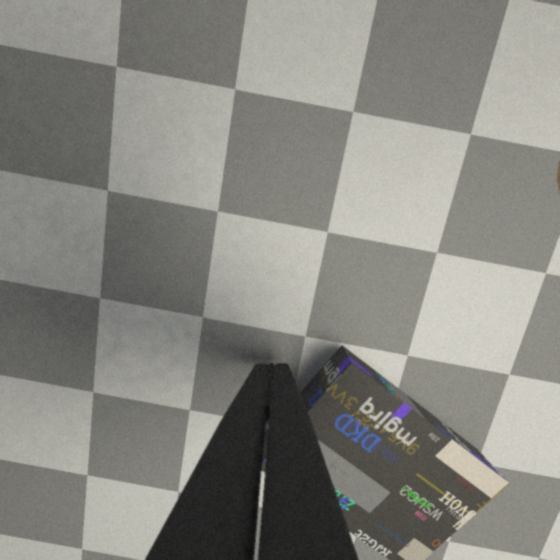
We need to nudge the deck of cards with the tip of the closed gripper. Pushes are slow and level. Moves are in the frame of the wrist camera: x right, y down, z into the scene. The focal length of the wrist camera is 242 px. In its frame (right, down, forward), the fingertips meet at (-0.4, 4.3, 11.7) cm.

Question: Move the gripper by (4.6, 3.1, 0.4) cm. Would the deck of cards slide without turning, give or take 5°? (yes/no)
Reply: no

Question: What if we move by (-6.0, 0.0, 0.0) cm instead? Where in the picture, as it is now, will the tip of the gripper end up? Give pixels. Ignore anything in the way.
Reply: (147, 369)

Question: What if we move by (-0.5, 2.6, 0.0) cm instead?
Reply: (262, 423)
